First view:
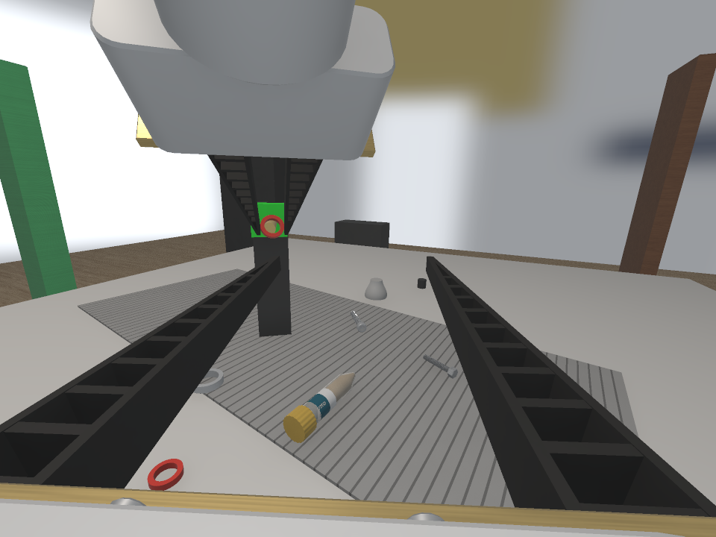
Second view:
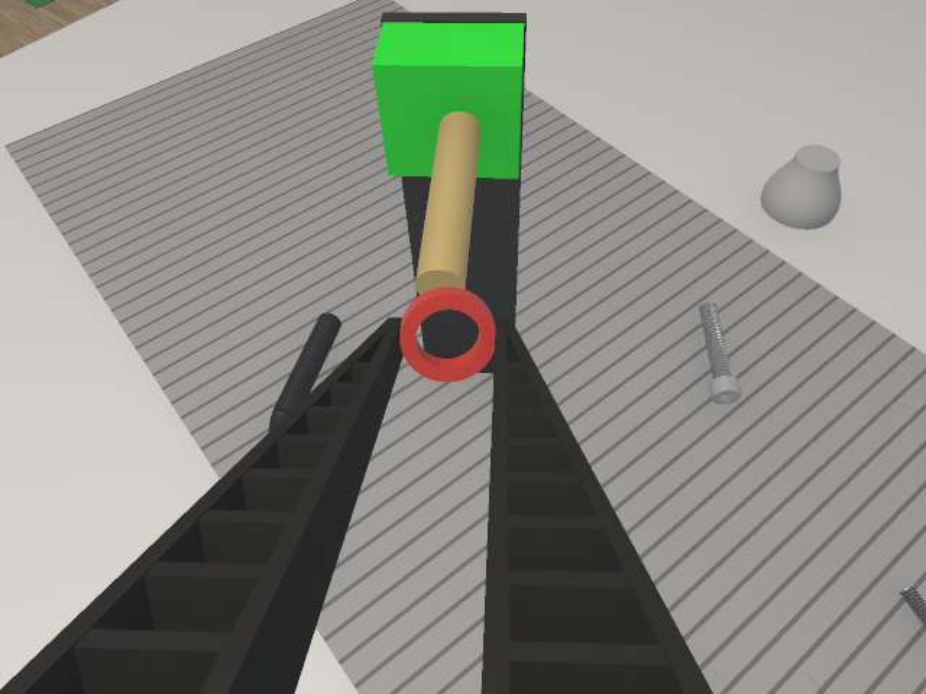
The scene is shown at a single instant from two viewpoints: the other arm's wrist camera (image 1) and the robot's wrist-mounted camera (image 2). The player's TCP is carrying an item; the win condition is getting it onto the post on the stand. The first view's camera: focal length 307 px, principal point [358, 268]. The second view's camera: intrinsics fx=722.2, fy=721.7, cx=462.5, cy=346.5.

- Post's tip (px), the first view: [269, 228]
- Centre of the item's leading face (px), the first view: [272, 227]
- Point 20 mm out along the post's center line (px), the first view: [268, 232]
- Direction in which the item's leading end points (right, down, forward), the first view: [-0.35, 0.22, 0.91]
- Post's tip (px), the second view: [440, 287]
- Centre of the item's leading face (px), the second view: [447, 330]
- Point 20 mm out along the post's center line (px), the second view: [431, 359]
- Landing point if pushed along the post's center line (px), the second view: [453, 278]
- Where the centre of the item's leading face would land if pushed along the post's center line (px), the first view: [272, 225]
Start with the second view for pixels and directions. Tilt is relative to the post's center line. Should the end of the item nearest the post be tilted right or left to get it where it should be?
right
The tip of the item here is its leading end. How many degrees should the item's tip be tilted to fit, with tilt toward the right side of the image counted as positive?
5°
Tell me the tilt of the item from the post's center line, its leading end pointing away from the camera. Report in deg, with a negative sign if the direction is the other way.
28
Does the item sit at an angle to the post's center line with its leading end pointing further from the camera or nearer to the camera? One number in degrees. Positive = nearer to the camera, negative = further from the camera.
-28
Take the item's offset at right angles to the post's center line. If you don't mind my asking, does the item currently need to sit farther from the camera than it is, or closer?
farther
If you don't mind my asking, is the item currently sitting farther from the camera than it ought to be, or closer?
closer
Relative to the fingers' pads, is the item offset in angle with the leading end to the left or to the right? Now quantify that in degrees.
Left, 7°
